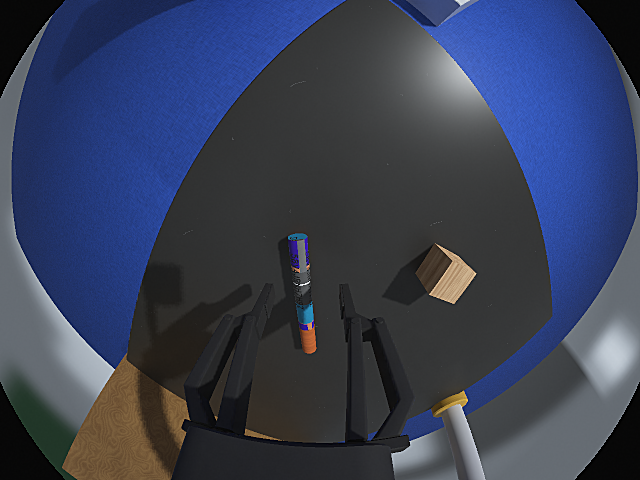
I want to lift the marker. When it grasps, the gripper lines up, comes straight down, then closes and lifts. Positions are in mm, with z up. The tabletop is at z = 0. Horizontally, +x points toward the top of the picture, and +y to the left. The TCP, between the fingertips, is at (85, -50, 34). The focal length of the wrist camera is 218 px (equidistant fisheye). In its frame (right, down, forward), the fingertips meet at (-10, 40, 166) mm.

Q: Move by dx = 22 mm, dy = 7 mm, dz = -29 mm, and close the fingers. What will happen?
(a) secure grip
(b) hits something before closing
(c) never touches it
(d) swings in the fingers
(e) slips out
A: a

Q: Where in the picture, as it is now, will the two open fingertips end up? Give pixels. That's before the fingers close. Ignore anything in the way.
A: (271, 249) and (330, 249)

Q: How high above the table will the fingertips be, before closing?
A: 5 mm
